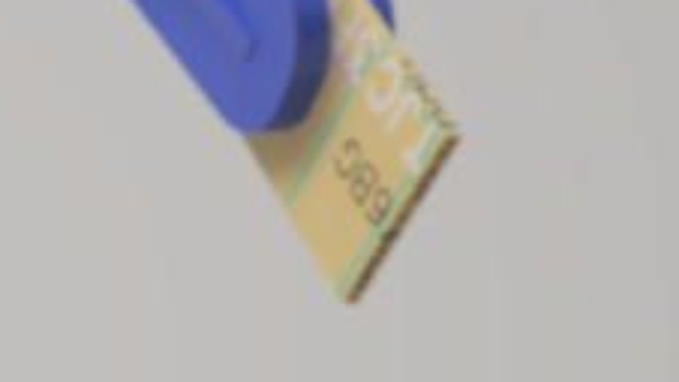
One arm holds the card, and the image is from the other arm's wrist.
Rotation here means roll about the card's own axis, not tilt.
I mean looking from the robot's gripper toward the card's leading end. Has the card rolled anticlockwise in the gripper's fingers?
Yes

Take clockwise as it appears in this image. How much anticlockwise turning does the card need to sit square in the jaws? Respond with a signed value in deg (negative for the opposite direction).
5
